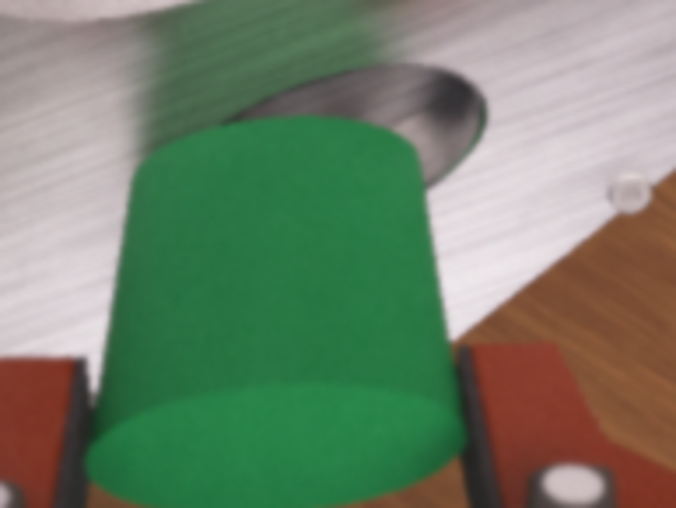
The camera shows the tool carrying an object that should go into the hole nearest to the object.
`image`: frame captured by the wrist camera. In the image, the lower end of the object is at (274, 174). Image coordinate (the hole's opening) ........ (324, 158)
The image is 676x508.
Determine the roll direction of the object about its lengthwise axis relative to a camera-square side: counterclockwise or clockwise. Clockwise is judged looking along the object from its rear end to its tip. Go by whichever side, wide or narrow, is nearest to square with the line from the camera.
counterclockwise
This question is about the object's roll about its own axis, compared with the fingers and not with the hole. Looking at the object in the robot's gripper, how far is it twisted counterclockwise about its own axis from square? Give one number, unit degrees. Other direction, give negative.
5
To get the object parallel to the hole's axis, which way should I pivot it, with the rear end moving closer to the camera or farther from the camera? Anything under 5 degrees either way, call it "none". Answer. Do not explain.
none
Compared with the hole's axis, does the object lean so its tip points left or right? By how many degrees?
right, 1 degree
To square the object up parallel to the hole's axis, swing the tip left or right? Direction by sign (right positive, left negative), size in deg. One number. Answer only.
-1
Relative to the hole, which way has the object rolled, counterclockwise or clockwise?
clockwise
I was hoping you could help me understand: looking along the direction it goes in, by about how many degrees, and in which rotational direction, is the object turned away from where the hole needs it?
15° clockwise
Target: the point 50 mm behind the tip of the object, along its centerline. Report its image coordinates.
(274, 417)
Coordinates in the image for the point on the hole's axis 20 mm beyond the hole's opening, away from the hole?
(332, 240)
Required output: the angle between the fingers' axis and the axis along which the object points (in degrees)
1 degree
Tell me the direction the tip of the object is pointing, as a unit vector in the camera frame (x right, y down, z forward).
[0.00, -0.59, 0.81]
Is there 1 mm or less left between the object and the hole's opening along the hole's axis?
yes
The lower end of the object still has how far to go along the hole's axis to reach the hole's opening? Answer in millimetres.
0 mm
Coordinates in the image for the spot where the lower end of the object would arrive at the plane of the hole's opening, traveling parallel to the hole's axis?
(274, 172)
